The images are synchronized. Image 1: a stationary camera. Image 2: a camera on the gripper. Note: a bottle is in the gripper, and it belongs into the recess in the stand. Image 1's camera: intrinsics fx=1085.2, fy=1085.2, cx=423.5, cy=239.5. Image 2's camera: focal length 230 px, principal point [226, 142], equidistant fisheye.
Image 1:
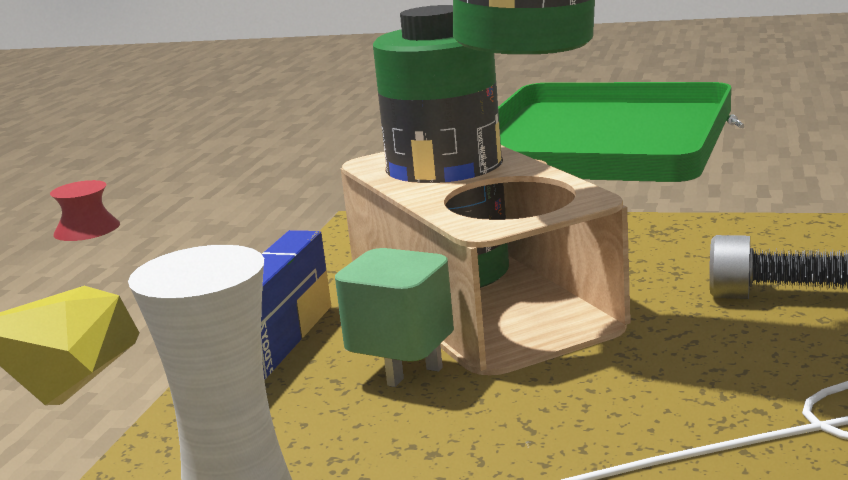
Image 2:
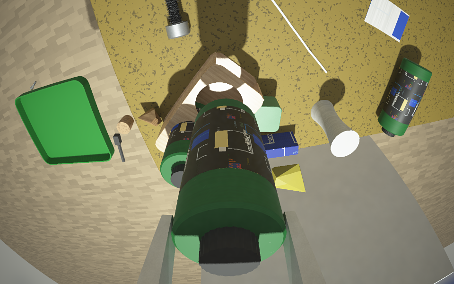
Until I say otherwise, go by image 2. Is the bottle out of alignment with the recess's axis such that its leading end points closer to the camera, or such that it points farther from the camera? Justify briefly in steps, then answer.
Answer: Leading end at [225, 127]
50 mm back along its center line: [226, 156]
If it were straight, that would be at [226, 161]
The difference has a component of 4.2 px closer to the camera
At about 0.97 px/mm, that's 4.2 / 0.97 = 4.3 mm
Its tail end leans asin(4.3 / 50) = 5° that way, so its leading end points farther from the camera
Answer: farther
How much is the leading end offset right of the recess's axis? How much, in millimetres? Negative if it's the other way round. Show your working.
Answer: Leading end at [225, 127], recess at [219, 105]
Gap along the axis ≈ 76.1 mm
Pushed straight in, it lands at [224, 94]
Its miss has a component of 5.5 px right
Scale that way ≈ 0.79 px/mm
Offset = 5.5 / 0.79 = 7.0 mm
Answer: +7.0
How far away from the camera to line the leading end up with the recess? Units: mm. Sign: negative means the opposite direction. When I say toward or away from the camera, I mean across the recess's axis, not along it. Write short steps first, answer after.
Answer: Image 2: leading end at [225, 127], recess at [219, 105]
Image 1: leading end at [522, 39], recess at [509, 196]
Let g be the gap along the axis, d the offset away from image 2's camera, and s the offset to the right in image 2
s ≈ 7.0 mm
In image 2 it looks 21.4 mm out along the axis: 0.45 g + 0.89 d - 0.02 s = 21.4
In image 1 it looks 68.0 mm out along the axis: 0.95 g + 0.13 d - 0.3 s = 68.0
Solving: g = 75.7 mm, d = -14.1 mm
Answer: +14.1
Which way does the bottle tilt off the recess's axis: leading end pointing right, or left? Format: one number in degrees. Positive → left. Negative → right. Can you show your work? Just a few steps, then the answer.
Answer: Leading end at [225, 127]
50 mm back along its center line: [226, 156]
If it were straight, that would be at [226, 161]
The difference has a component of 0.2 px left
At about 1.27 px/mm, that's 0.2 / 1.27 = 0.2 mm
Its tail end leans asin(0.2 / 50) = 0° that way
Answer: 0
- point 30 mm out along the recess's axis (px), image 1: [505, 135]
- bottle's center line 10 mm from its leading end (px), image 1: [523, 16]
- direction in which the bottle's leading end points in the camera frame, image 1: [0.01, 0.92, 0.39]
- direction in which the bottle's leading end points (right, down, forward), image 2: [-0.02, -0.52, 0.86]
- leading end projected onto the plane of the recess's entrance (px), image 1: [532, 203]
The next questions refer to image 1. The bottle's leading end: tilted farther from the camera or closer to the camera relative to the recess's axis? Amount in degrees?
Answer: farther, 2°
